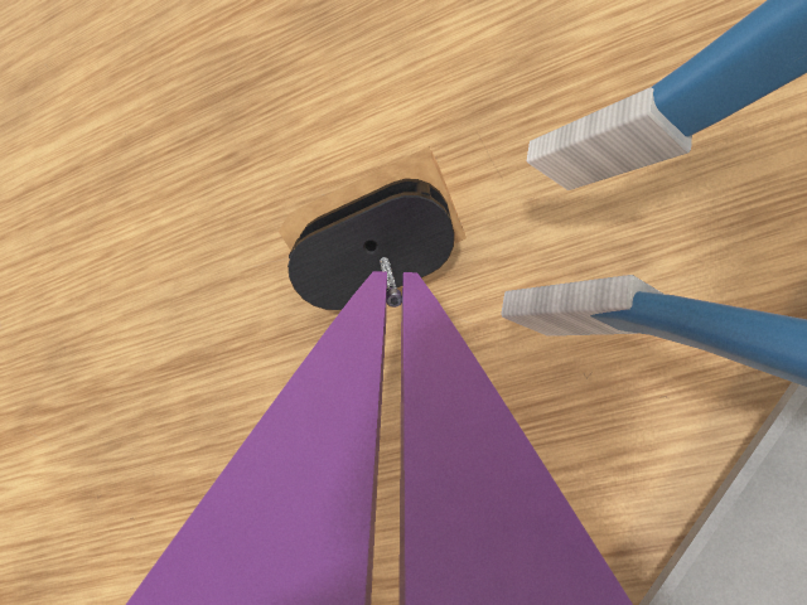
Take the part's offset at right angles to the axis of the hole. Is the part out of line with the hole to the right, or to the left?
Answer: right

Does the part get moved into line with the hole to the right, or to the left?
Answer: left

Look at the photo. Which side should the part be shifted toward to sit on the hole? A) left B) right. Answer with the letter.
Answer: A

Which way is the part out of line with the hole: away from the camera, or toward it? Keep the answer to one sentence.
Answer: It is out of line away from the camera.

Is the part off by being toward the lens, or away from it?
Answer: Away from the lens, 2.4 mm.

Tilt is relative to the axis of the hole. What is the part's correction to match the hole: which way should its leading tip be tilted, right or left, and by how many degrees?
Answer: Right, 9 degrees

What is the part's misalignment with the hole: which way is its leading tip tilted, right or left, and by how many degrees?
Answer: Left, 9 degrees
